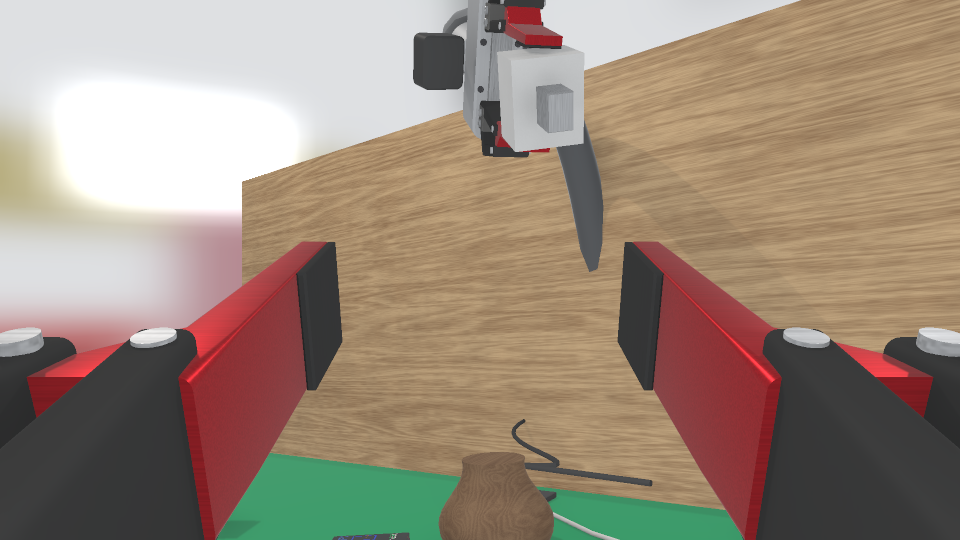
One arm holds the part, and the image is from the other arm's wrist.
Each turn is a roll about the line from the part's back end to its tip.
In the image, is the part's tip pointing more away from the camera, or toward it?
toward
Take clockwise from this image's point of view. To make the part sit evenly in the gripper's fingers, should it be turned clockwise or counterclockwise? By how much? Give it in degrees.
clockwise, 8°
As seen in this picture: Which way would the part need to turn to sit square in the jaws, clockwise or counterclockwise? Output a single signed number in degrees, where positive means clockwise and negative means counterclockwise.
8
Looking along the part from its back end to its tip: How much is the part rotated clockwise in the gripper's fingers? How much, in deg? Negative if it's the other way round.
8
